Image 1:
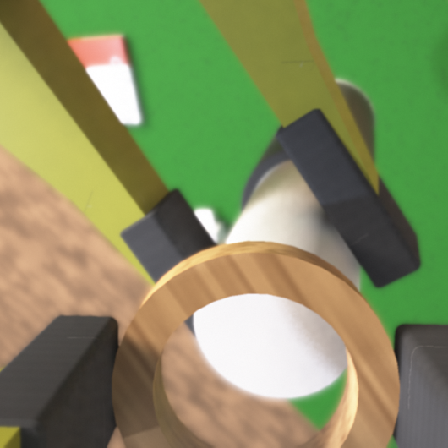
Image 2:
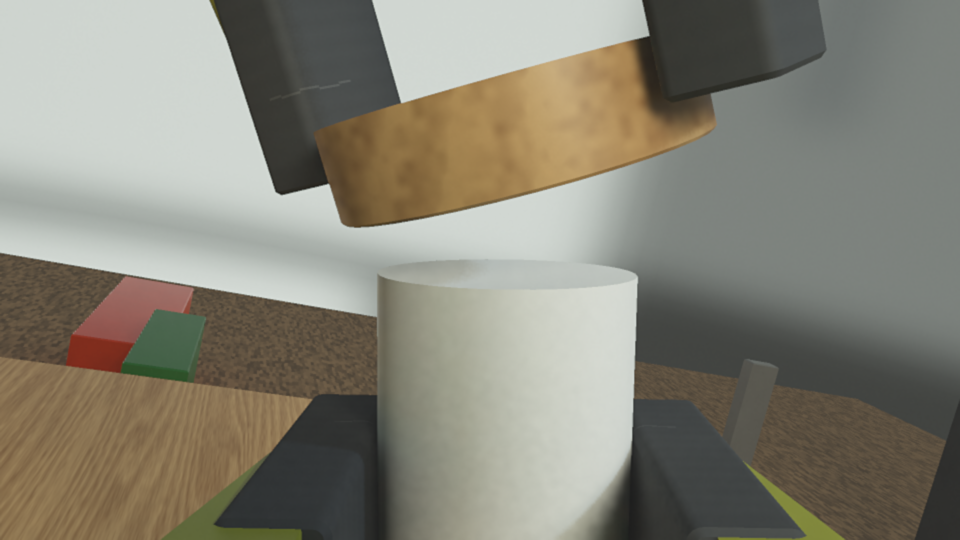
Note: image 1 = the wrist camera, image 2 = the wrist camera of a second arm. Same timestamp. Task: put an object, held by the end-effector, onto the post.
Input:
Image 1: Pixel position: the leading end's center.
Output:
(254, 368)
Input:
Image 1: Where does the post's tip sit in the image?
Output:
(273, 328)
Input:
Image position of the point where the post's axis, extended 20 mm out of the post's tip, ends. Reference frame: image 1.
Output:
(251, 410)
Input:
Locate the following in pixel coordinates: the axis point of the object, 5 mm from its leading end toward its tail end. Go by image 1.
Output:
(254, 382)
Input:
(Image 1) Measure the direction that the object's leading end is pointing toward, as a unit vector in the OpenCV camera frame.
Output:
[0.02, -0.14, 0.99]
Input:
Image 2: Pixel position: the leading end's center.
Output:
(524, 173)
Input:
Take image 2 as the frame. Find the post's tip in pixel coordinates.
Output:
(506, 272)
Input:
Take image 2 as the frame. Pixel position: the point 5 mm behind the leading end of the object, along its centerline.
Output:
(511, 122)
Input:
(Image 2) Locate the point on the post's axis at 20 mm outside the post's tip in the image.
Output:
(509, 62)
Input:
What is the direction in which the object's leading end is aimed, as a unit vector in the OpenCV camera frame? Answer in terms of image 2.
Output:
[0.26, 0.95, 0.19]
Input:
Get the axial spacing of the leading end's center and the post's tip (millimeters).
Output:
9.6
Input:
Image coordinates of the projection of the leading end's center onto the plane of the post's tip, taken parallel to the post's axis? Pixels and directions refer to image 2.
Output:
(522, 272)
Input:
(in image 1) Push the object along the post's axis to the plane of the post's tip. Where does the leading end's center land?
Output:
(265, 332)
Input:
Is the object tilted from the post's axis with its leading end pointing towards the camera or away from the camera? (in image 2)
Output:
away
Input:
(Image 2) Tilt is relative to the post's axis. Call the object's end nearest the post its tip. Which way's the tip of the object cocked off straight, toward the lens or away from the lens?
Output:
Away
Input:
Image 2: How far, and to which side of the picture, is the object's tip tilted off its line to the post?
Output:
15° to the right
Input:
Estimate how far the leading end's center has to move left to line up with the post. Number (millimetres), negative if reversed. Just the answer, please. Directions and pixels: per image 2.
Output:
1.6
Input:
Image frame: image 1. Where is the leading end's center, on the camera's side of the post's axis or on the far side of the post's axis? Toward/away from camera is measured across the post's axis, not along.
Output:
far side
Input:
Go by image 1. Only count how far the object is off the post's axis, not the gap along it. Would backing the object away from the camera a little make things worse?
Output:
Yes
